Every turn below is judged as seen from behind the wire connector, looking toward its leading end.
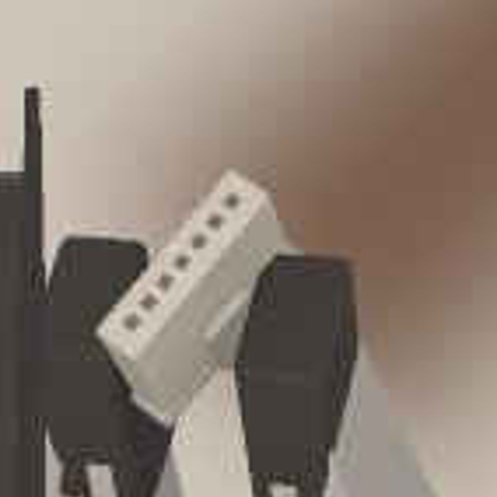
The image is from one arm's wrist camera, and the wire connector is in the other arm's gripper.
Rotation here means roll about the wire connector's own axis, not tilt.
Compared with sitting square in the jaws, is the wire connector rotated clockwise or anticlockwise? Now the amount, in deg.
Anticlockwise, 30°
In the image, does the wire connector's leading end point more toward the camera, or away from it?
Toward
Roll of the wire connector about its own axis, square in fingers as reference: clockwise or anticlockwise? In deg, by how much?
Anticlockwise, 30°
